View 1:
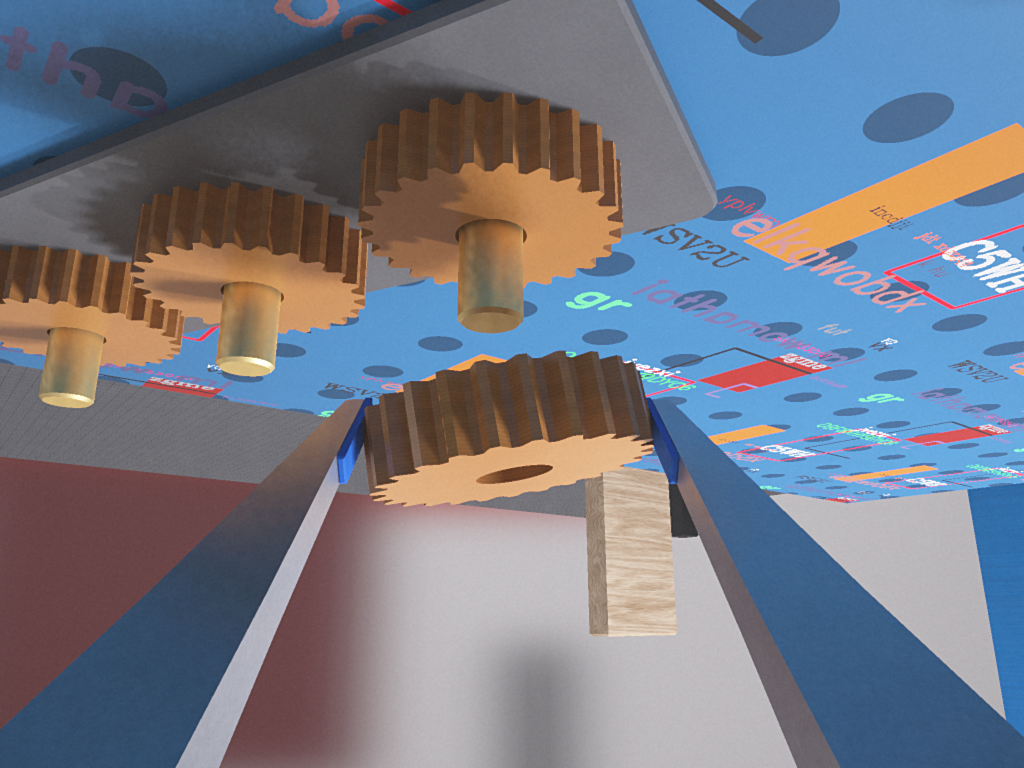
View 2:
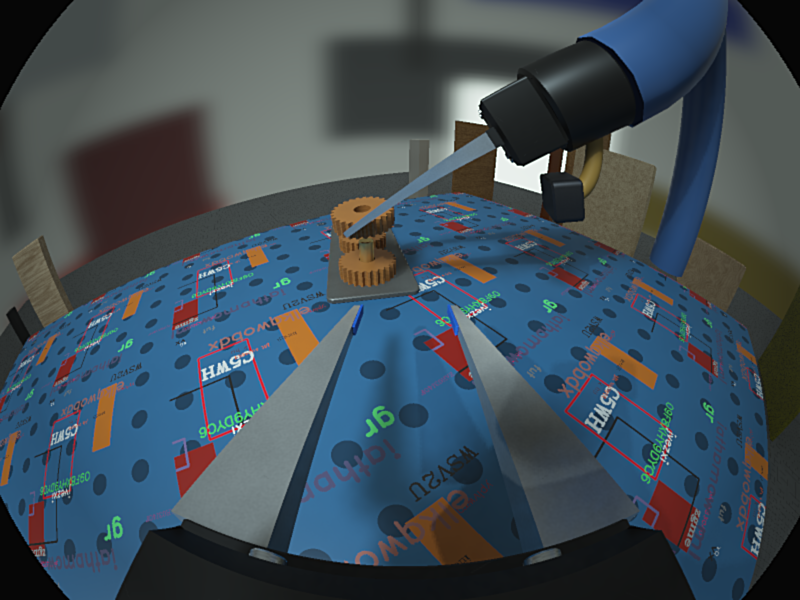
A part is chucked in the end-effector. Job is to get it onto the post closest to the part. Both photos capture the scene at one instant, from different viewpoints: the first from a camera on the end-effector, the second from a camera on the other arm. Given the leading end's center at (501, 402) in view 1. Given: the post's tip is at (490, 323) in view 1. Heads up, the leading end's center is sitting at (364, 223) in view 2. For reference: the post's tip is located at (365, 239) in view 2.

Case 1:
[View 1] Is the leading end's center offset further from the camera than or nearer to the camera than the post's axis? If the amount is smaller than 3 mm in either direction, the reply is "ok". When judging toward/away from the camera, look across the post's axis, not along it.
ok

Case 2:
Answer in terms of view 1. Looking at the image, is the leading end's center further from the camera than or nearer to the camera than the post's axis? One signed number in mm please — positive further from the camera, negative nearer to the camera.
0

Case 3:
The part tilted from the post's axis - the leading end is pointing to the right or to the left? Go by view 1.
Left

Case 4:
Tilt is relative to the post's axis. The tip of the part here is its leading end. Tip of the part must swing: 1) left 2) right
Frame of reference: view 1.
2

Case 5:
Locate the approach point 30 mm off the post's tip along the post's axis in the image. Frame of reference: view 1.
(489, 474)

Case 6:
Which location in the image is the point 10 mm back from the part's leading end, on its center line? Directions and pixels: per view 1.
(510, 452)

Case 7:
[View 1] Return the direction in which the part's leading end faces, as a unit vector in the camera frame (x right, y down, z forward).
[-0.17, -0.94, 0.28]

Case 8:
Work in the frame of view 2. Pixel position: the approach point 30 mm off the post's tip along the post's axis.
(364, 207)

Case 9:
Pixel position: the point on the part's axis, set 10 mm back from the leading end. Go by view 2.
(362, 213)

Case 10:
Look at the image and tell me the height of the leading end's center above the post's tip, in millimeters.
16

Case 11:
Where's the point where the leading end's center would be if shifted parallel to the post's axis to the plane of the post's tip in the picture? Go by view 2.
(365, 240)

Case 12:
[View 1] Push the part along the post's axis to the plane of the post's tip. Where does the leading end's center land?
(501, 323)
